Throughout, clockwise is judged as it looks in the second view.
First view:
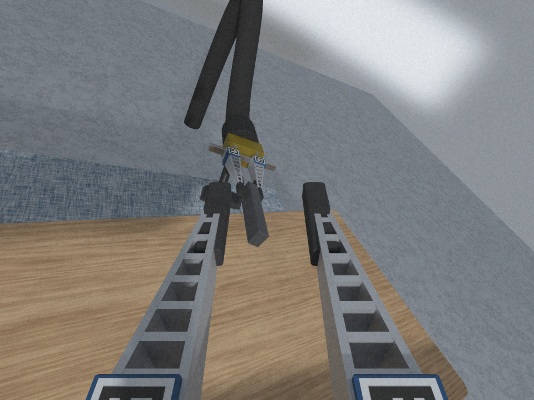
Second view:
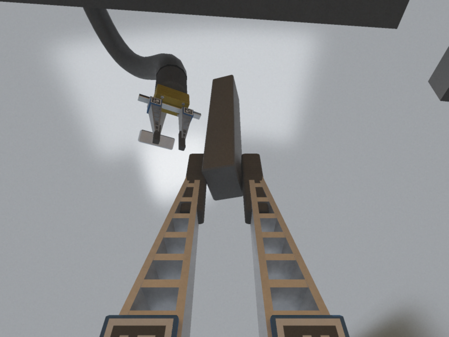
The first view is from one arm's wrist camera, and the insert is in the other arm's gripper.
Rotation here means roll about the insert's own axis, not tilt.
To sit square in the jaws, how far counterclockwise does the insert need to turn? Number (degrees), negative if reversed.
-14.3

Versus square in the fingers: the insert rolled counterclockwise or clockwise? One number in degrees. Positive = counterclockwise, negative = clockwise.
14.3
